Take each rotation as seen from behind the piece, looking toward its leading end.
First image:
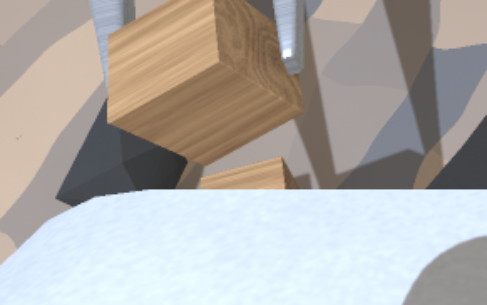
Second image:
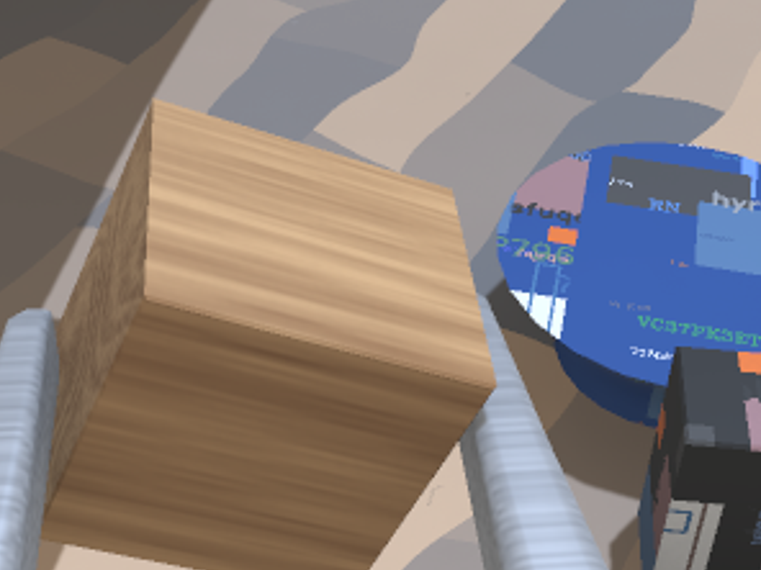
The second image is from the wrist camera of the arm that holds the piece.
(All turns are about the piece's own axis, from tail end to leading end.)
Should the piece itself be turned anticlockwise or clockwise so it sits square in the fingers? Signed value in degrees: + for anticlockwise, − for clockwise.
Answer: 23
